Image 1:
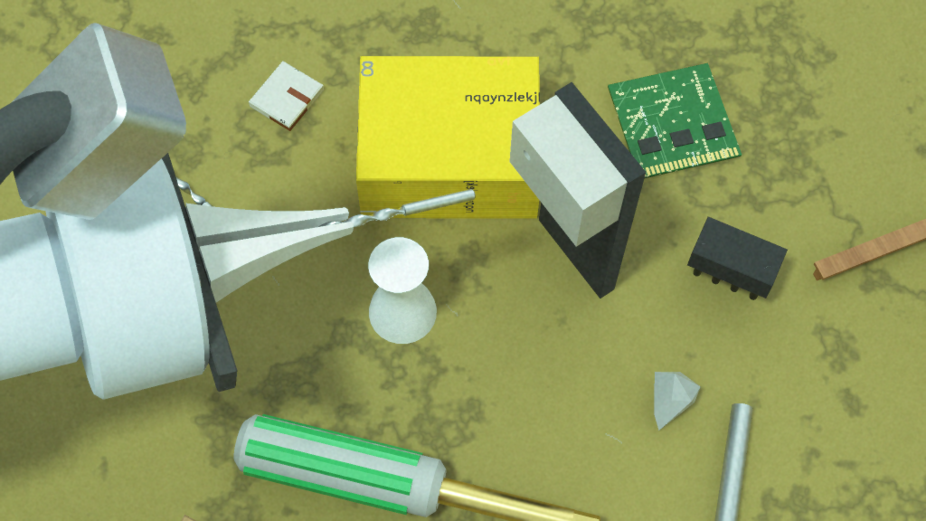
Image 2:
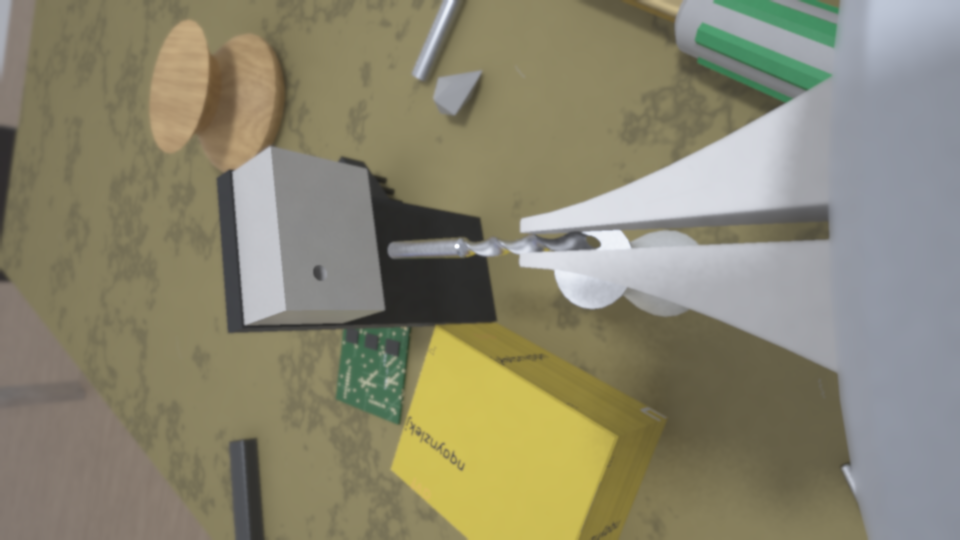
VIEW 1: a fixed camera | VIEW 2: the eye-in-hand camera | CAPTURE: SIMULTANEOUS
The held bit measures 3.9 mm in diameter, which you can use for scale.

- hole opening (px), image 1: (527, 155)
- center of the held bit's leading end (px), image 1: (473, 194)
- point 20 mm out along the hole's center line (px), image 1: (479, 185)
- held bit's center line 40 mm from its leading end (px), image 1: (362, 219)
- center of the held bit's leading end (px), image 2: (394, 250)
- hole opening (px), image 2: (320, 273)
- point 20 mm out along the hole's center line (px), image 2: (373, 251)
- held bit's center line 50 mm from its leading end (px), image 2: (558, 243)
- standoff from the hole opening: 2.23 cm
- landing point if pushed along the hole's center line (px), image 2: (334, 273)
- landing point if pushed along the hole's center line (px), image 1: (526, 161)

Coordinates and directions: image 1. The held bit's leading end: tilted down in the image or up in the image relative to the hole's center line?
down

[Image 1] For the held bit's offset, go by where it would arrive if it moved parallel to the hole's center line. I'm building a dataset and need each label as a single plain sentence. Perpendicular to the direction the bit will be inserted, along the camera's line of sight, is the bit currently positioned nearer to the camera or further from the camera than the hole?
It is positioned further from the camera.

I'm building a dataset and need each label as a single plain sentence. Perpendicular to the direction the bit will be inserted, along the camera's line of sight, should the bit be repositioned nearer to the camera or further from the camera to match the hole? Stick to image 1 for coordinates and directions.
It should be repositioned nearer to the camera.

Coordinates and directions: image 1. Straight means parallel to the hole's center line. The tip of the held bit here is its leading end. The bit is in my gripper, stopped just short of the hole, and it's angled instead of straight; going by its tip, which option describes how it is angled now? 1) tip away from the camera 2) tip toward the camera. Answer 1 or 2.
1
